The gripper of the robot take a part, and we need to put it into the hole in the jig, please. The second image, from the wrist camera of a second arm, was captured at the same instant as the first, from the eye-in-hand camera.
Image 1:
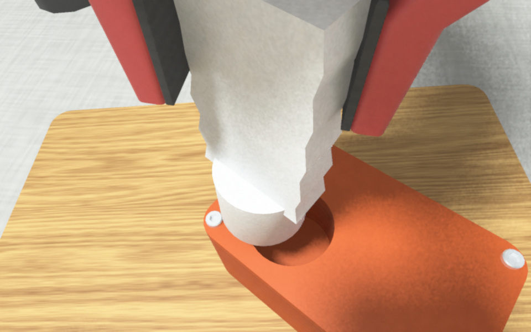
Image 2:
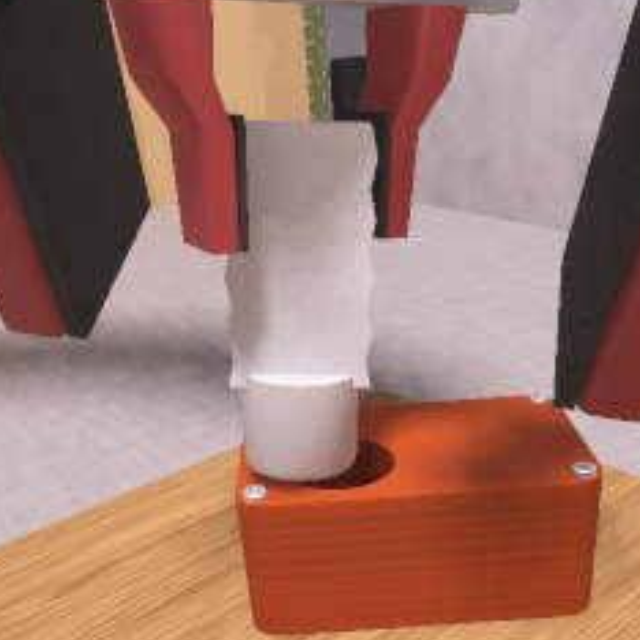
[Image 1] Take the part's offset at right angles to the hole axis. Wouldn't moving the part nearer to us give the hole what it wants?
Yes
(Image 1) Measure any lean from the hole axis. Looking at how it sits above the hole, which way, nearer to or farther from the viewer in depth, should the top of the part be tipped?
Away from the viewer
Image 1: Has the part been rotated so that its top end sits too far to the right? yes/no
yes
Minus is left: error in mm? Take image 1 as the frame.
-9 mm
